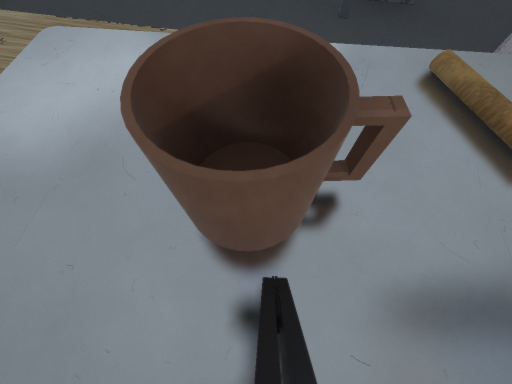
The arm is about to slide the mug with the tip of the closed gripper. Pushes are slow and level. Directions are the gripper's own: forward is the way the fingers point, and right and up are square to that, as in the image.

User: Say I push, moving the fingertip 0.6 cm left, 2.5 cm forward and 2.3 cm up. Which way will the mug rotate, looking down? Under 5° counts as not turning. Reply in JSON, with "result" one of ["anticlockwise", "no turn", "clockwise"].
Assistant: {"result": "no turn"}

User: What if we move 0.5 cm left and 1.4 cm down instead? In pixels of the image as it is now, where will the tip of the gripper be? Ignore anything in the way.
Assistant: (264, 303)

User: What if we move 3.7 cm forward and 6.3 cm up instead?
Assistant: (275, 154)

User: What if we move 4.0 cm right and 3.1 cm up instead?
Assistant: (358, 235)

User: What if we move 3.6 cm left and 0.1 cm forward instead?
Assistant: (208, 281)

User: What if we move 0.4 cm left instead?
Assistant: (267, 284)
